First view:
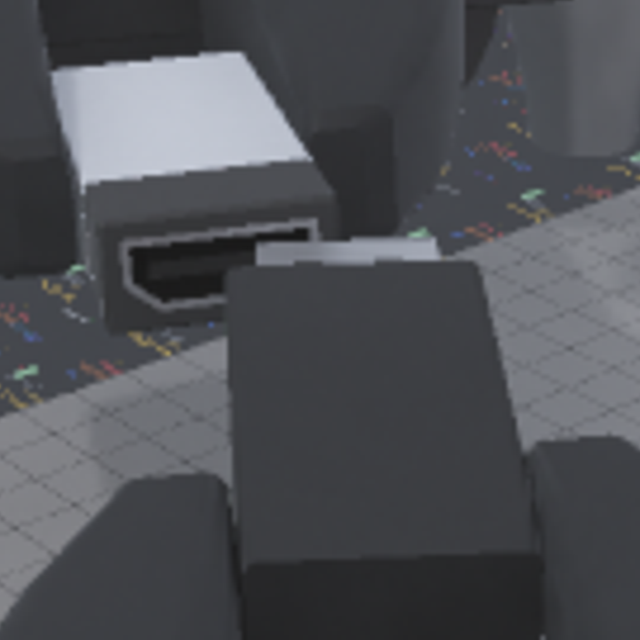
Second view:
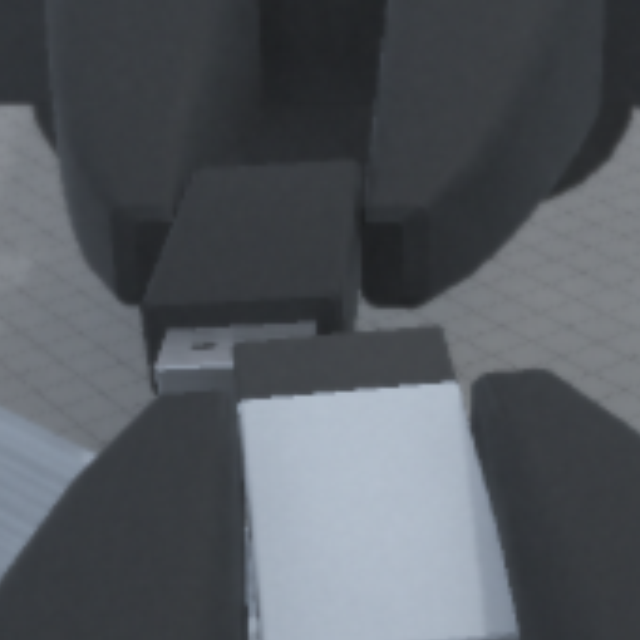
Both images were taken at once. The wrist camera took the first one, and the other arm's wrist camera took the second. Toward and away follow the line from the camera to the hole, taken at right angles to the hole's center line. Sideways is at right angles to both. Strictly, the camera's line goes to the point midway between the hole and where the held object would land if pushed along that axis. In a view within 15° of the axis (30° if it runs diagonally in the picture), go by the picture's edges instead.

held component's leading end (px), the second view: (234, 386)
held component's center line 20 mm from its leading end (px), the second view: (255, 302)
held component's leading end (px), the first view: (345, 265)
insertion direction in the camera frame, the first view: [-0.24, -0.45, 0.86]
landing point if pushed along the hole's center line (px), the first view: (342, 260)
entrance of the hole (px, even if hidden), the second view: (339, 376)
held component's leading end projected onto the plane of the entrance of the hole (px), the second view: (234, 393)
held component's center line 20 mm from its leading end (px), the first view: (362, 391)
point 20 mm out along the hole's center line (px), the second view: (320, 272)
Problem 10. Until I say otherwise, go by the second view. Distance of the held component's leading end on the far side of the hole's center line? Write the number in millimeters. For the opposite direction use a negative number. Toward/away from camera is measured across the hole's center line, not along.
0
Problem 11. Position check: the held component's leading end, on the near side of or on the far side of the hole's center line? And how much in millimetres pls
0 mm
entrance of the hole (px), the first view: (222, 266)
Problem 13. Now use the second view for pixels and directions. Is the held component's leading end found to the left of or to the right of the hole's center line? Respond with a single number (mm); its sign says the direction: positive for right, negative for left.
-10
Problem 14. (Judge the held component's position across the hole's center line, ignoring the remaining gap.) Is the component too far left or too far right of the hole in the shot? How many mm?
Left, 10 mm
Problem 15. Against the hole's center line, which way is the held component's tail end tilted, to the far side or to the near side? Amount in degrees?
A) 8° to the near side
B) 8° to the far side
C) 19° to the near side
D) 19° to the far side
B
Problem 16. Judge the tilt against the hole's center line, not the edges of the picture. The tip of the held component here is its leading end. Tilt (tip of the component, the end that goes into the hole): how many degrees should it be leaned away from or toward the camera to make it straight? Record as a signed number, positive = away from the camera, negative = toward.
8°
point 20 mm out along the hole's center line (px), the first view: (266, 358)
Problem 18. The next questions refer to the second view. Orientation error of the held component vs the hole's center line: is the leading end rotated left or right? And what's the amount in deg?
8° left
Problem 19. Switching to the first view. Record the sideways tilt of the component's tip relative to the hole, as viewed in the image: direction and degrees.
Right, 10°
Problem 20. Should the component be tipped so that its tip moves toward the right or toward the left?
Its tip should move toward the left.
